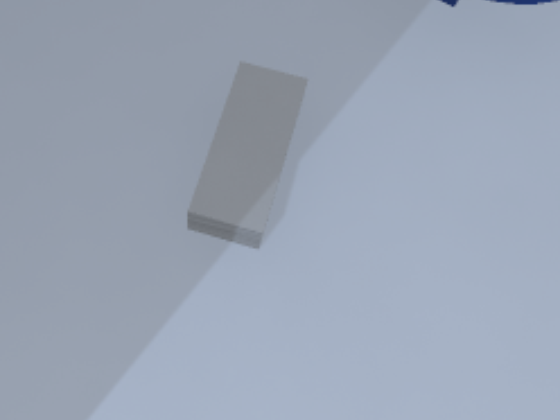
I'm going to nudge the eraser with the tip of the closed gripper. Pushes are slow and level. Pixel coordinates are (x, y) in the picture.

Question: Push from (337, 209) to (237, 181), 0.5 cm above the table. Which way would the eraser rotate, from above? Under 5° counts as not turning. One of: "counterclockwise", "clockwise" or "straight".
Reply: clockwise
